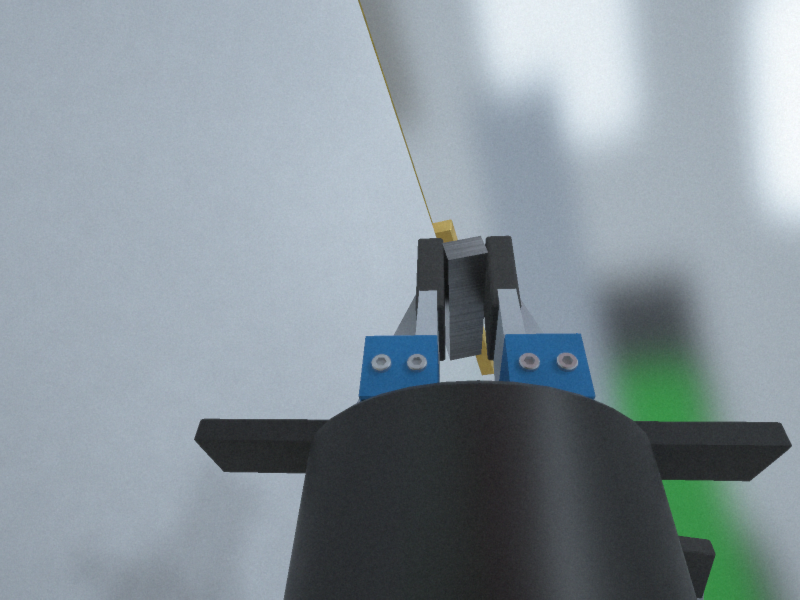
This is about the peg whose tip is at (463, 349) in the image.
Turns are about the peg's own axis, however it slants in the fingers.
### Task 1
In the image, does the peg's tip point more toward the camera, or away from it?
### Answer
away

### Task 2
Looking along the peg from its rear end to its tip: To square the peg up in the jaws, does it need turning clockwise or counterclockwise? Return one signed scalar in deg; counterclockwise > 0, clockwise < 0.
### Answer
-13
